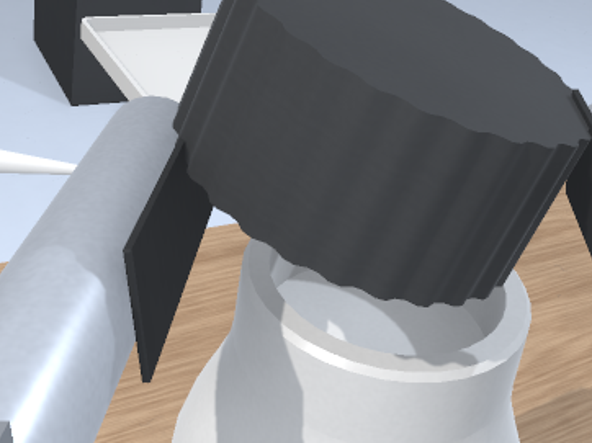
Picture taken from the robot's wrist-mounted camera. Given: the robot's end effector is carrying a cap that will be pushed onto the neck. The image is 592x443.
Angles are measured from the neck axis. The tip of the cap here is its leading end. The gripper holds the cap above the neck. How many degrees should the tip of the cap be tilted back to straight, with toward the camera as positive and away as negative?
-1.8°
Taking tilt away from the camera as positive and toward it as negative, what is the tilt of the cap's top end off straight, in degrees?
+1.8°
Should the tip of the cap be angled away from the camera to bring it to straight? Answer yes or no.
yes
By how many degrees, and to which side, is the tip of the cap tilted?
14.5° to the left
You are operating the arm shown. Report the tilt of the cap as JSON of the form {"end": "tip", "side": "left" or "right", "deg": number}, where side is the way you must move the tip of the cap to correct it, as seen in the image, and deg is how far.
{"end": "tip", "side": "right", "deg": 14.5}
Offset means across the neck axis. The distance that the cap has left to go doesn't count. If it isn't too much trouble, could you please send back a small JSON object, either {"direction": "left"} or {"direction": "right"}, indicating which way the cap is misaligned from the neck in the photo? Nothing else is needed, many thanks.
{"direction": "left"}
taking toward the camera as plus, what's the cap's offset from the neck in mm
+4.8 mm
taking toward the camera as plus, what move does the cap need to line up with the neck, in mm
-4.8 mm
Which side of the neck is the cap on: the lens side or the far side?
the lens side
